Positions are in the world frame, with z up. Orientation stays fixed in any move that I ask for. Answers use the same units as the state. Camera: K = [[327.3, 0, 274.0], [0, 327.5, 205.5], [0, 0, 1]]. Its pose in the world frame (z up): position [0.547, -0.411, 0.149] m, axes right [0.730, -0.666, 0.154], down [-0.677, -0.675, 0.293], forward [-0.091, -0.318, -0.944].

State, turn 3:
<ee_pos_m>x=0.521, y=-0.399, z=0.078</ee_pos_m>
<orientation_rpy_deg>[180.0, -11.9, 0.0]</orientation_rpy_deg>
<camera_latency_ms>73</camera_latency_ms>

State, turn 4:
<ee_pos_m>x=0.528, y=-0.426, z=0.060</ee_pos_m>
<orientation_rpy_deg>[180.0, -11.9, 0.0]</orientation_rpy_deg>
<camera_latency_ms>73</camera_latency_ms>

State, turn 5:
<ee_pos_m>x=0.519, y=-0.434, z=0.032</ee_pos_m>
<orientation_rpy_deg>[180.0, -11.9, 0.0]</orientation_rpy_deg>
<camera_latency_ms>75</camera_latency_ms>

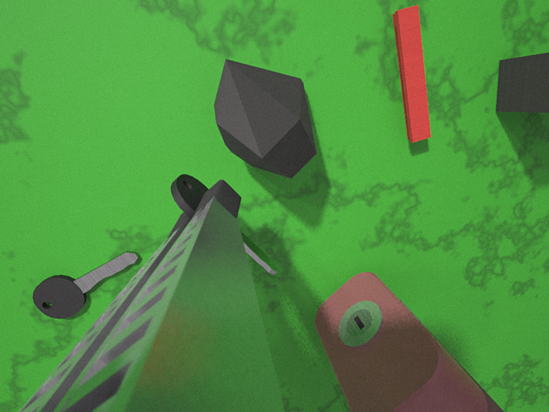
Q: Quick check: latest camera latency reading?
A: 75 ms

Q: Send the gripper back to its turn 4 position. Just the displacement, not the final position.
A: x=0.009, y=0.008, z=0.028

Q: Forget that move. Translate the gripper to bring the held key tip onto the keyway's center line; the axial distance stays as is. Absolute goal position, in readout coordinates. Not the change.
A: x=0.527, y=-0.434, z=0.029

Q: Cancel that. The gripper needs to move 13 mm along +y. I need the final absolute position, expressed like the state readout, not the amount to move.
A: x=0.519, y=-0.421, z=0.032
